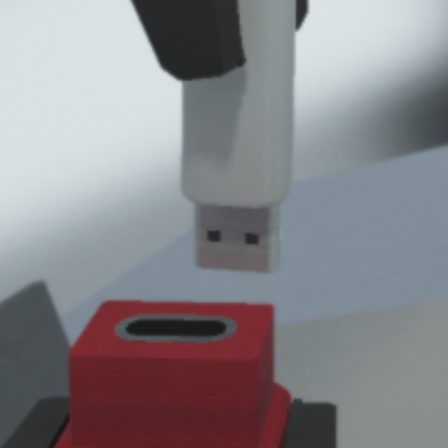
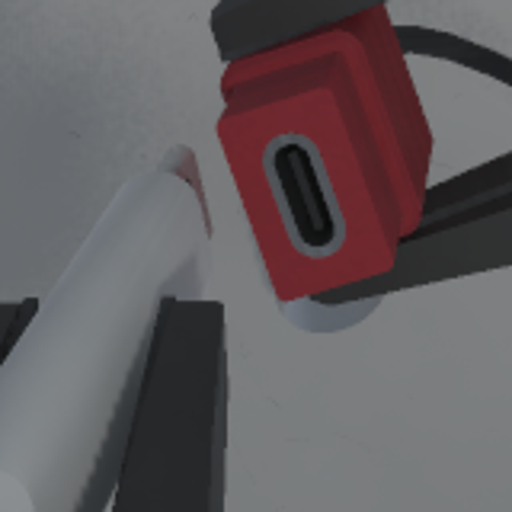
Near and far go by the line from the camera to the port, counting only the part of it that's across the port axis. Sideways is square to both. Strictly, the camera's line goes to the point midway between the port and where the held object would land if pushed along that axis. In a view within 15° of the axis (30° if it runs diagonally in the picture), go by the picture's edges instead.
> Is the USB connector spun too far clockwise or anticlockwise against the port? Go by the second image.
clockwise
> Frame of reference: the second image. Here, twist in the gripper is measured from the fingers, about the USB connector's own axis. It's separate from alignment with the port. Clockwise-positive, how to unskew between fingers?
+12°
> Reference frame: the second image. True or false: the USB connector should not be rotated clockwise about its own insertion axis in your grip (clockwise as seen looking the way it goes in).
False
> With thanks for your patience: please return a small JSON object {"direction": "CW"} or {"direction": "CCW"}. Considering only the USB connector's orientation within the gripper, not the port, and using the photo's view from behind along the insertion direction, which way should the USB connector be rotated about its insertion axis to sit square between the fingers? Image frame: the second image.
{"direction": "CW"}
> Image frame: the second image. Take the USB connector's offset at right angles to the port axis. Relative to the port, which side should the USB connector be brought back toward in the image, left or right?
Right
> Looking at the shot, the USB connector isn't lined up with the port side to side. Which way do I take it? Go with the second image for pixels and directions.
Right
